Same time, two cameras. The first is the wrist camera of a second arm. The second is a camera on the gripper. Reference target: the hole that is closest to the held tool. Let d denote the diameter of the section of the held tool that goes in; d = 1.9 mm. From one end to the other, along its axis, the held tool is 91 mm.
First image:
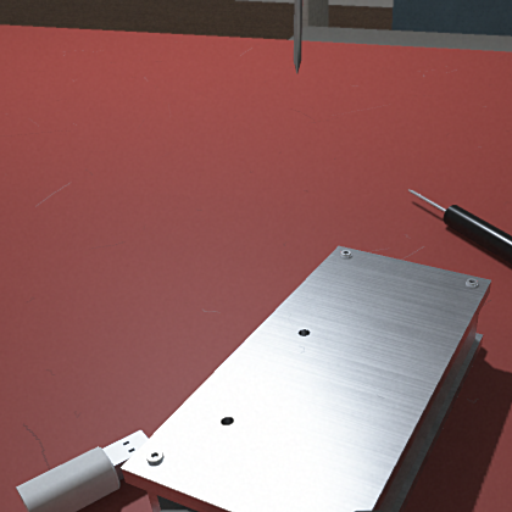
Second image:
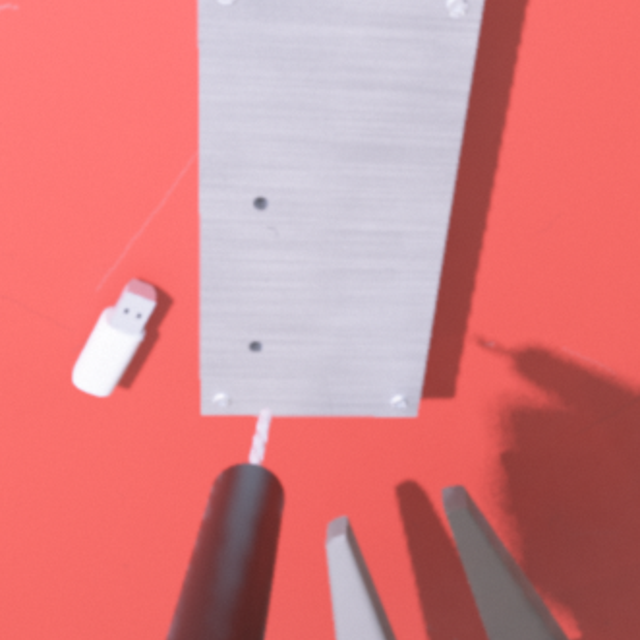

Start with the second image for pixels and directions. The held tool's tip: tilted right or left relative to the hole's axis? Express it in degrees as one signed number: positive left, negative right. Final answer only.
-5.2
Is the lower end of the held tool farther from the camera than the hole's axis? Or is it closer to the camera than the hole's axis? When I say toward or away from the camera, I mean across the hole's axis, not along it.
Closer
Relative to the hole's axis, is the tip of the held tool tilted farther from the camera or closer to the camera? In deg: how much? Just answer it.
Farther, 20.4 degrees
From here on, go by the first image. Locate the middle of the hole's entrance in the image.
(304, 332)
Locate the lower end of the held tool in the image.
(297, 73)
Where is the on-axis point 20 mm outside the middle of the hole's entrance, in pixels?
(301, 275)
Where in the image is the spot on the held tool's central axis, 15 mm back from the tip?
(298, 4)
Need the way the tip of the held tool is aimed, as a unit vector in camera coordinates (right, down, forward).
[-0.05, 0.96, 0.26]
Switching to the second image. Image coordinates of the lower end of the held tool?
(267, 408)
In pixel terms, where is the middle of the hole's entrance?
(260, 203)
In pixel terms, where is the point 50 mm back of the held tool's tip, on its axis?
(236, 548)
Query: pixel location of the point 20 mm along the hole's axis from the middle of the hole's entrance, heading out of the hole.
(262, 251)
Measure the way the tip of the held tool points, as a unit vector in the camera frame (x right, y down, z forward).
[0.00, -0.32, 0.95]
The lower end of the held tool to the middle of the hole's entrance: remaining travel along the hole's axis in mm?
73.9 mm
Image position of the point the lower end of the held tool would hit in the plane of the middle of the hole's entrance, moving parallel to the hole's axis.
(261, 191)
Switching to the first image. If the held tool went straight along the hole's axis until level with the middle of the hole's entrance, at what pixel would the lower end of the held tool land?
(308, 327)
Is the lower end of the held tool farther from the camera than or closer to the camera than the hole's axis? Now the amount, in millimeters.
Farther, 2.7 mm
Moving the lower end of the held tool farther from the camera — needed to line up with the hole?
No
